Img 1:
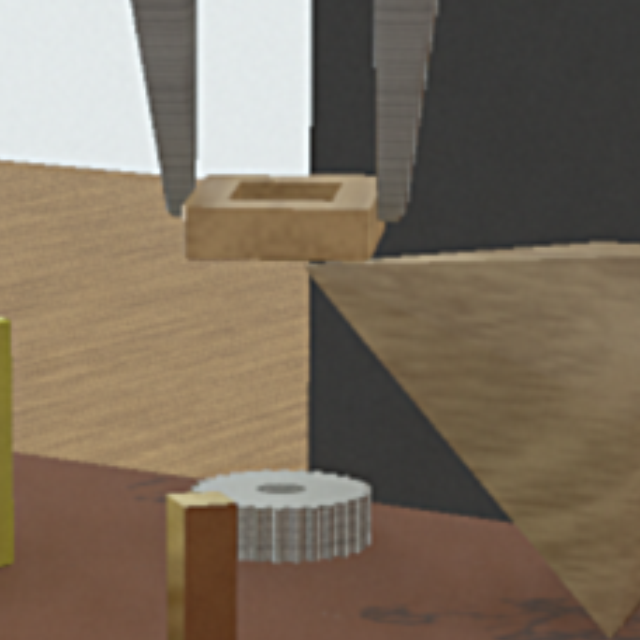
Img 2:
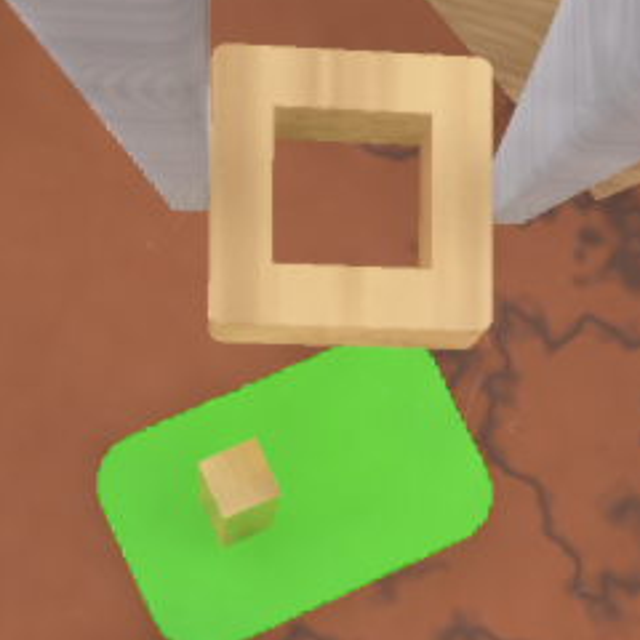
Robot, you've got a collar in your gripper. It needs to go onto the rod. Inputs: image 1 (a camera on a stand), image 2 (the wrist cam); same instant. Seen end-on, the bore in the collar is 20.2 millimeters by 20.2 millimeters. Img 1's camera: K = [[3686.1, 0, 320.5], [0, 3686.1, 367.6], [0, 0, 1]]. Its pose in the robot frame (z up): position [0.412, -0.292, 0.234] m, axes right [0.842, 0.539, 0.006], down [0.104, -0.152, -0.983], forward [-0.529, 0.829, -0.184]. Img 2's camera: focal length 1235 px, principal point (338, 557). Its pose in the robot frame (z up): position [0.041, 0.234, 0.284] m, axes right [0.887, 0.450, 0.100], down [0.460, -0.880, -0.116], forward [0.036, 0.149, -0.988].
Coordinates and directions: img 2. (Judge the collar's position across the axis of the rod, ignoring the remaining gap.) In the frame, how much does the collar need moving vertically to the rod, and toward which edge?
28 mm, toward the bottom edge
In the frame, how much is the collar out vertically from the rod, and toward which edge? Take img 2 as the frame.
28 mm, toward the top edge
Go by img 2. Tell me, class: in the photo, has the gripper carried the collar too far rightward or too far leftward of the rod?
It has carried it too far rightward.
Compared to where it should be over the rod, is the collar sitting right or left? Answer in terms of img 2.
right
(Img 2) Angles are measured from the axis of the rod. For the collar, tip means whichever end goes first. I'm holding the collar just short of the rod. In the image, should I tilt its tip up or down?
Down
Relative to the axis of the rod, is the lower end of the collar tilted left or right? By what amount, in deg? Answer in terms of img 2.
right, 0.3°
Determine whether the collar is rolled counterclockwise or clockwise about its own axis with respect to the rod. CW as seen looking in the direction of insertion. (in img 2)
clockwise
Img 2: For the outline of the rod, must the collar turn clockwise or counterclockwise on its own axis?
counterclockwise
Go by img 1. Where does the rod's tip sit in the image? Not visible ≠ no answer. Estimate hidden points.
(201, 498)
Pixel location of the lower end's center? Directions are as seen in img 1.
(286, 242)
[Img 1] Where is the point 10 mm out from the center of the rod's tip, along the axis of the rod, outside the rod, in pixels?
(201, 446)
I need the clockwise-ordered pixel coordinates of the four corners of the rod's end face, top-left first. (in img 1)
(167, 494), (219, 491), (236, 502), (183, 506)
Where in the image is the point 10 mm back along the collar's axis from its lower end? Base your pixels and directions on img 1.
(285, 191)
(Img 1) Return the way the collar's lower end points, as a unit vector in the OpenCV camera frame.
[0.00, 0.97, 0.23]
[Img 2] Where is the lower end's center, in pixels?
(344, 215)
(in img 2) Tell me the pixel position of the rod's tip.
(239, 478)
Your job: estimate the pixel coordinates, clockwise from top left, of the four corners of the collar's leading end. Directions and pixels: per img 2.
(213, 79), (475, 93), (475, 350), (208, 342)
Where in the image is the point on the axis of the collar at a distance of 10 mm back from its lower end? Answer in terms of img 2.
(352, 187)
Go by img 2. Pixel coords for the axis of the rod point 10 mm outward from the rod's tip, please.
(241, 466)
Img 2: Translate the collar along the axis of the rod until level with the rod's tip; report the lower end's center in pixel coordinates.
(316, 318)
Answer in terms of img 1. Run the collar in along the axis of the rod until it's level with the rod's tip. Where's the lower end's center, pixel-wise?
(285, 469)
